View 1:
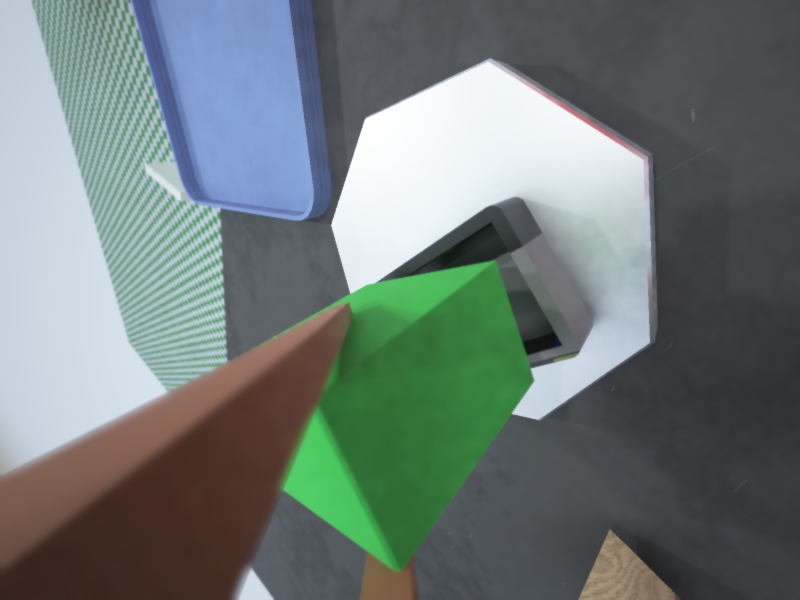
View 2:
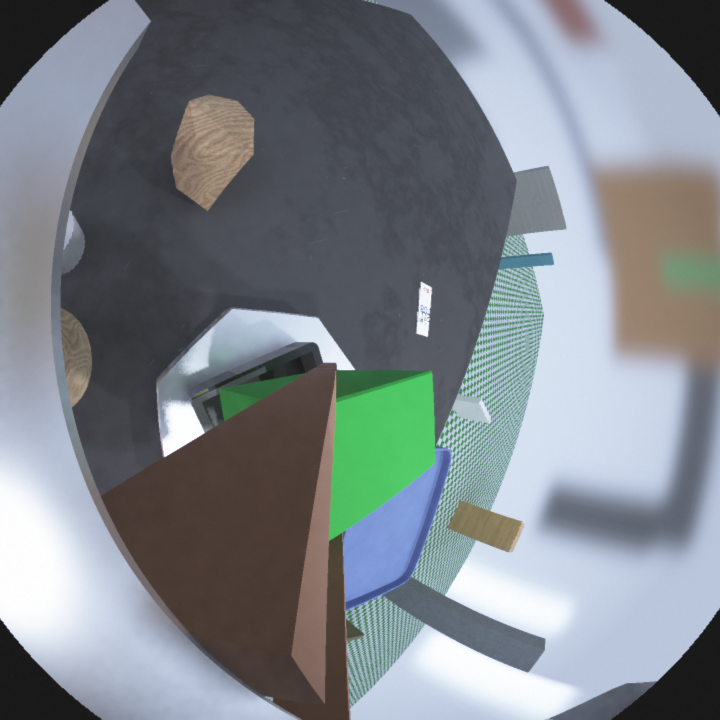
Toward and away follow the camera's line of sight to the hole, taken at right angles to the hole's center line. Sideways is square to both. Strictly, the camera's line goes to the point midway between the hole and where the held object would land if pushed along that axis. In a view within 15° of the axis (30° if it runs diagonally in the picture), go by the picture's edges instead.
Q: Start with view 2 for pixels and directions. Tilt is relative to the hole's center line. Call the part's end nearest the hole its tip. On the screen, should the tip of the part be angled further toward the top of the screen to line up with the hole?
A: Yes
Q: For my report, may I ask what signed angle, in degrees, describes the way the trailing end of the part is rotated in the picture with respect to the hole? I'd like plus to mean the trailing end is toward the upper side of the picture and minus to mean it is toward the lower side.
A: +6°
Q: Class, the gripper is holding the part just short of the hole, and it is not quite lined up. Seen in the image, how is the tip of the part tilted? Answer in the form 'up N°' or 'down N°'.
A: down 6°
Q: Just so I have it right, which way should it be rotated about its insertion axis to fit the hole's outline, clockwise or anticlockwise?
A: Anticlockwise
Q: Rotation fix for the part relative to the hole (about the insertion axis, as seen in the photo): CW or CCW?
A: CCW
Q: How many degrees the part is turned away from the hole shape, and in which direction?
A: 15° clockwise
